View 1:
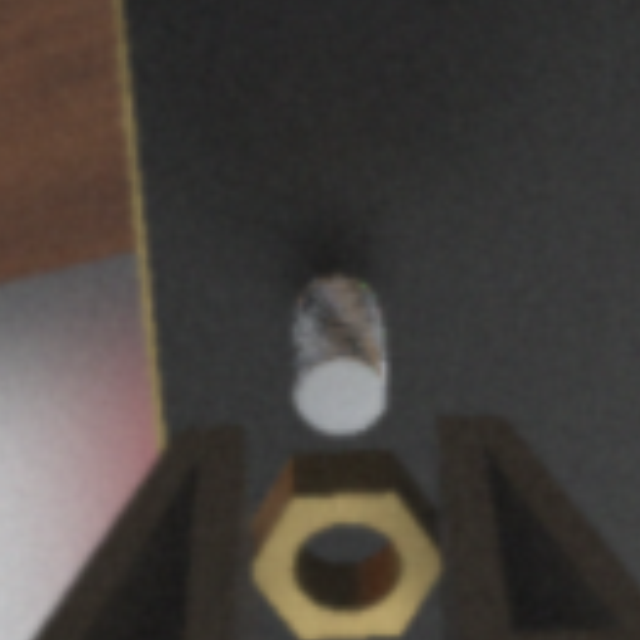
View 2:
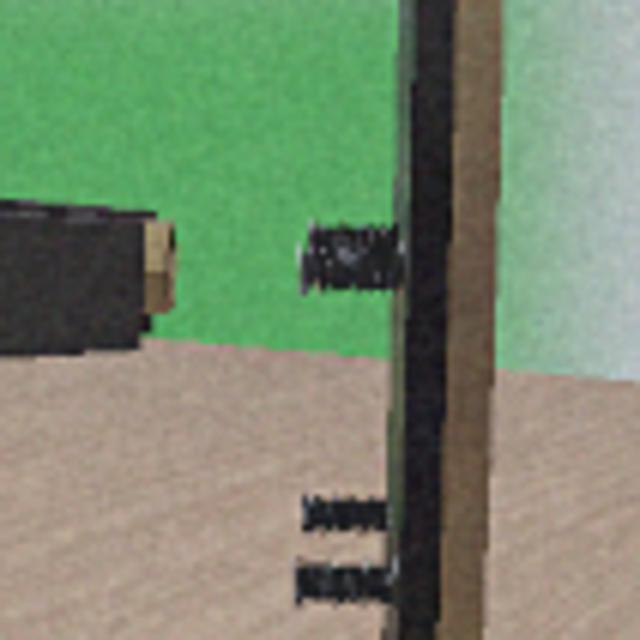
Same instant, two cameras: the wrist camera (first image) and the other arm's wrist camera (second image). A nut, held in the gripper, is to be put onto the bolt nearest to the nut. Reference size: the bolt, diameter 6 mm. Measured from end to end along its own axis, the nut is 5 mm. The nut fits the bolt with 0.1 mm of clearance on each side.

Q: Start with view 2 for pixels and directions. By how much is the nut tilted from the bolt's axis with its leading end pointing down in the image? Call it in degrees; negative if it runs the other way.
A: 0
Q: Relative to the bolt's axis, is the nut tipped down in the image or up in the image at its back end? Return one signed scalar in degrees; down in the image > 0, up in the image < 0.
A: 0
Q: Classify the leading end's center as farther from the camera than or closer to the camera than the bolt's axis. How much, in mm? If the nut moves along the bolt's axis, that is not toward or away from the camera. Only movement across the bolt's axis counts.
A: 0 mm
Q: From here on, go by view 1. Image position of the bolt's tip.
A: (341, 396)
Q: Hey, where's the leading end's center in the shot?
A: (345, 517)
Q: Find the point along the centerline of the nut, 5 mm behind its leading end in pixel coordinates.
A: (347, 567)
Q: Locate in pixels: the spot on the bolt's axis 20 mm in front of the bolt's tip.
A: (347, 578)
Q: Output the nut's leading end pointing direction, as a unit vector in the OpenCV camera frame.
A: [-0.07, -0.50, 0.86]
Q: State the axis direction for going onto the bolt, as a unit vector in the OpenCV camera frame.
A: [-0.07, -0.50, 0.86]
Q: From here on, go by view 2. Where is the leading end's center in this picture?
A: (173, 266)
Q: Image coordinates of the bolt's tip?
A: (299, 269)
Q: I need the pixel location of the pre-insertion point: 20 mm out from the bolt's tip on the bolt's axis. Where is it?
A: (119, 265)
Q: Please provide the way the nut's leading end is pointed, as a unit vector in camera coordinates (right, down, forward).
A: [1.00, 0.02, -0.01]
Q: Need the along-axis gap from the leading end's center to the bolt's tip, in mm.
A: 14 mm
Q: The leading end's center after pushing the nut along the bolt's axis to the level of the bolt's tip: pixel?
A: (299, 269)
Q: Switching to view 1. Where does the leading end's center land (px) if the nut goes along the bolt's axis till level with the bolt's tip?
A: (341, 396)
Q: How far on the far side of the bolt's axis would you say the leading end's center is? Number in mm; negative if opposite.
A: 0
